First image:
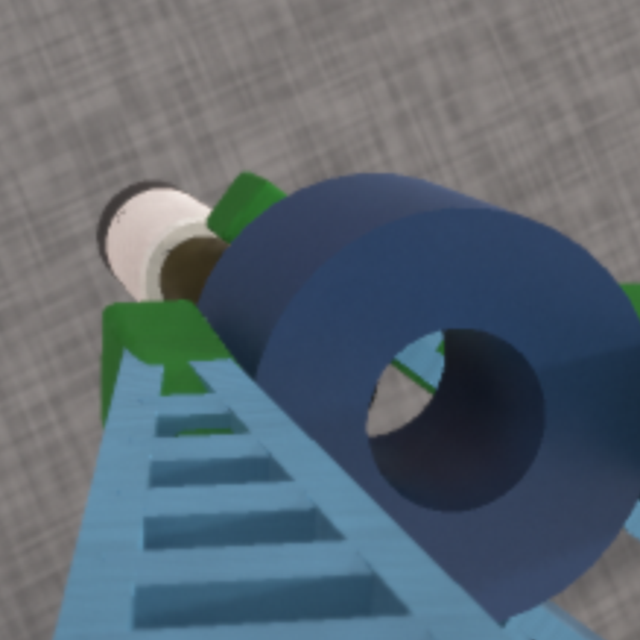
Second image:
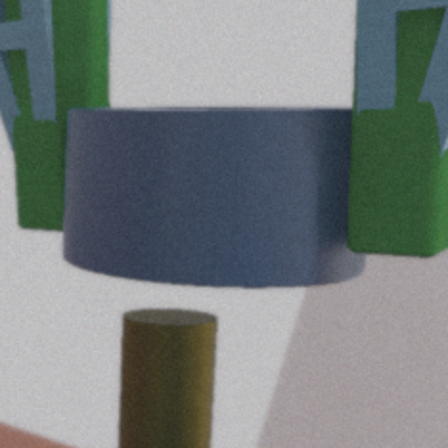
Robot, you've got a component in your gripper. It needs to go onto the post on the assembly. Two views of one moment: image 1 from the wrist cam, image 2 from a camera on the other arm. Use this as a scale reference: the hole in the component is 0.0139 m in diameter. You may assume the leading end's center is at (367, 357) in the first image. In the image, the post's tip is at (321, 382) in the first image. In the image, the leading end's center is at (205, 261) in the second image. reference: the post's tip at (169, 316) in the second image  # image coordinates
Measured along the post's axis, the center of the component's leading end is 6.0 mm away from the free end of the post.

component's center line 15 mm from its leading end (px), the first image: (444, 411)
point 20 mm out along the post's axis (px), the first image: (406, 455)
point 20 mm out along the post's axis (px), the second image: (177, 137)
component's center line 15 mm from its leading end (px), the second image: (216, 127)
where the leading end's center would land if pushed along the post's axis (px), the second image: (203, 313)
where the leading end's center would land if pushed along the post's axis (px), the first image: (343, 339)
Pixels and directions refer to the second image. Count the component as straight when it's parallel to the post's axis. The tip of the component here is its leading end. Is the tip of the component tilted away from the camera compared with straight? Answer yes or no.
yes
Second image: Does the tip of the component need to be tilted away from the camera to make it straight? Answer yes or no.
no
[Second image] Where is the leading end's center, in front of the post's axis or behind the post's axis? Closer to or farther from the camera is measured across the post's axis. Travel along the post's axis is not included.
behind
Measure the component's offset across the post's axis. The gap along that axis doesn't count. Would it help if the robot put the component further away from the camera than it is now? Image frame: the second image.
No
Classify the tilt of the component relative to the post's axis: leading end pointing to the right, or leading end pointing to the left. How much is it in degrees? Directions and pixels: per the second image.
left, 1°
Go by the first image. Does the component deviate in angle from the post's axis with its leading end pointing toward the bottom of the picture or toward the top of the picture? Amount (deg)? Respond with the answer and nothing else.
up, 1°
